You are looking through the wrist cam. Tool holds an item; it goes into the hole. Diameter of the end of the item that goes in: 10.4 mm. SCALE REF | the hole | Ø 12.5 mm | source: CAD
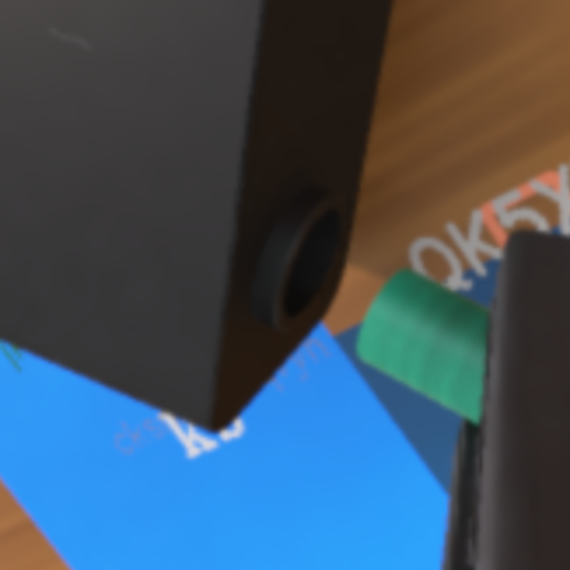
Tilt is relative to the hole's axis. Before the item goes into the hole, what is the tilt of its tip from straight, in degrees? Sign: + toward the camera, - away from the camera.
-7°
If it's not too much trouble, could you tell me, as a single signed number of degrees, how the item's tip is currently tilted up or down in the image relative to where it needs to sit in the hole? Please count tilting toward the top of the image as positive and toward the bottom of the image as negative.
+6°
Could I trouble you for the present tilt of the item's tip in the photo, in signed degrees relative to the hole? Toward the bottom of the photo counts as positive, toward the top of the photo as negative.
-6°
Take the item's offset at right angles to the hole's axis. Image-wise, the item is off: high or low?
Low
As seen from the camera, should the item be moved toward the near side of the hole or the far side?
far
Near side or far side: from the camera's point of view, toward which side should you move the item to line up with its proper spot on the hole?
Far side
